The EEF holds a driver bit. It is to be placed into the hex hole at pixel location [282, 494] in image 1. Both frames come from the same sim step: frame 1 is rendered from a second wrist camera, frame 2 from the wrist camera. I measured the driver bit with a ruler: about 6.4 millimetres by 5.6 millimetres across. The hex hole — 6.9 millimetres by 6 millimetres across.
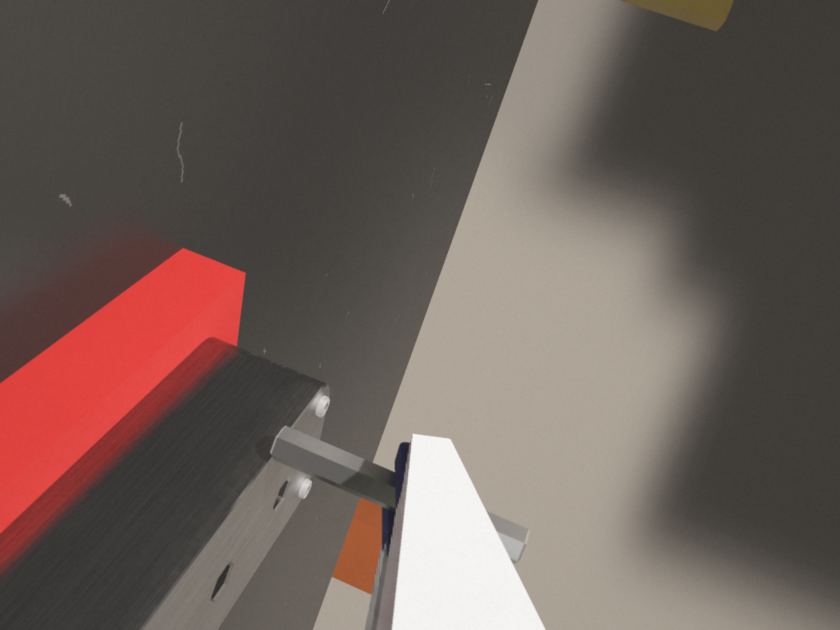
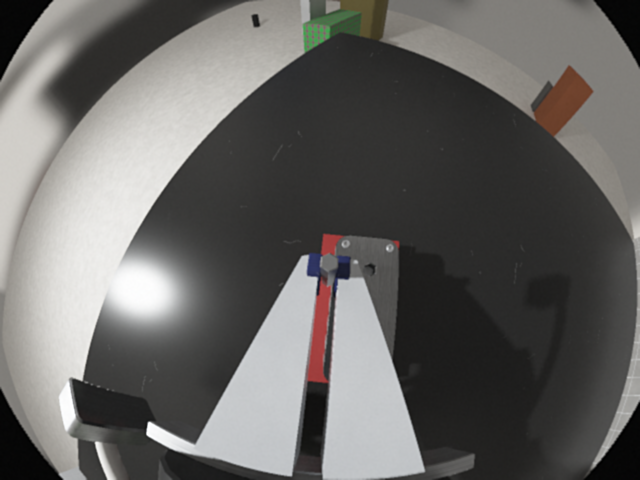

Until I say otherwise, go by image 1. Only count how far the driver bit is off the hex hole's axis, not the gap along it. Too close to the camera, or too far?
Too close.
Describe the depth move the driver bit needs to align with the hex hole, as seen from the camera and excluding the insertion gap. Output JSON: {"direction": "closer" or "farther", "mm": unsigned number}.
{"direction": "farther", "mm": 22}
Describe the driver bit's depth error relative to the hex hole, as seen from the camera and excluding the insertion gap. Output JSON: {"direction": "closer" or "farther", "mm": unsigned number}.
{"direction": "closer", "mm": 22}
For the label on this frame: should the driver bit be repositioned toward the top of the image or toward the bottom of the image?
Bottom
